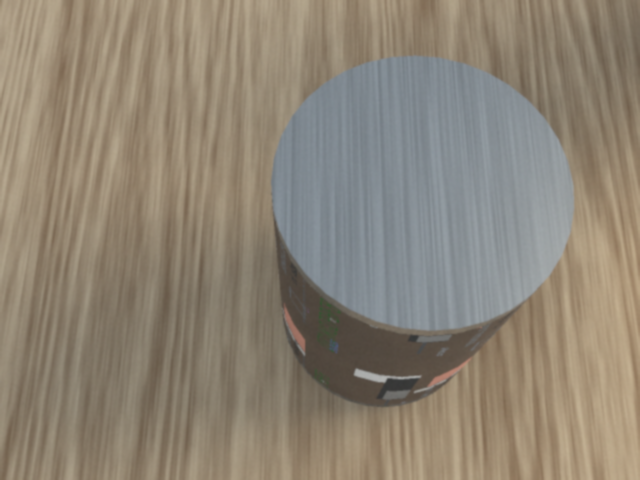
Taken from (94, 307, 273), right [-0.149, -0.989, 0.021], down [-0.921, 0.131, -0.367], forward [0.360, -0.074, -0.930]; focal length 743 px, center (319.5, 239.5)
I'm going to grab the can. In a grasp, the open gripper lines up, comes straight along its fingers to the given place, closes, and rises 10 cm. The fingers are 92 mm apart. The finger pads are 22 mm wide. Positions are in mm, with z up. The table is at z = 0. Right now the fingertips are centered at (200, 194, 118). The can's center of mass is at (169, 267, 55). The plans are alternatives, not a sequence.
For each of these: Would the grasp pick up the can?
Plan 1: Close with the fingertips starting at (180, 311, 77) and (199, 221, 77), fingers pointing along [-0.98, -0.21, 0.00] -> No
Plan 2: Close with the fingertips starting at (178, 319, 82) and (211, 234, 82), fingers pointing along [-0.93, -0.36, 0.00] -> No
